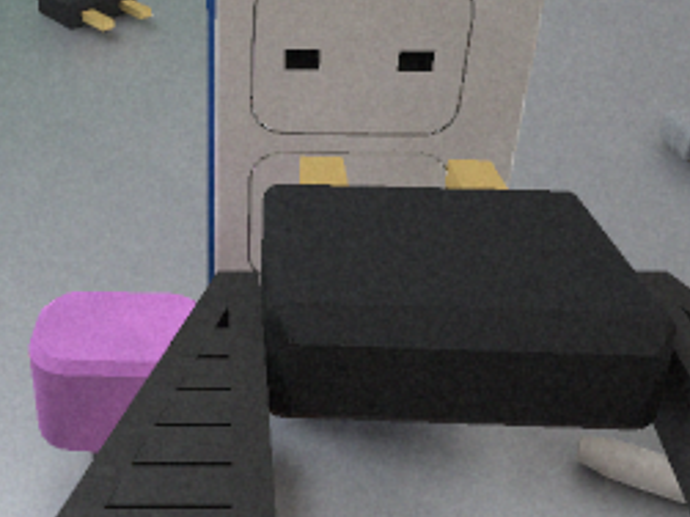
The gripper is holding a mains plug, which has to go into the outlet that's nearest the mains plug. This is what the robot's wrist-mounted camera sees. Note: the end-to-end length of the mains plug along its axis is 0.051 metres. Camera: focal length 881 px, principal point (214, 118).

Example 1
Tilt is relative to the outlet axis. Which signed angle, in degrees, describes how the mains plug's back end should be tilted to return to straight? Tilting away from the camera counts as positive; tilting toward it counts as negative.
+8°
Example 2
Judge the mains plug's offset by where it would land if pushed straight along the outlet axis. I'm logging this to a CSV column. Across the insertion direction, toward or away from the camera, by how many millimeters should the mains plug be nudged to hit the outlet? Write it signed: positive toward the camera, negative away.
-1.2
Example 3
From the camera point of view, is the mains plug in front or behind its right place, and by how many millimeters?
In front, 1.2 mm
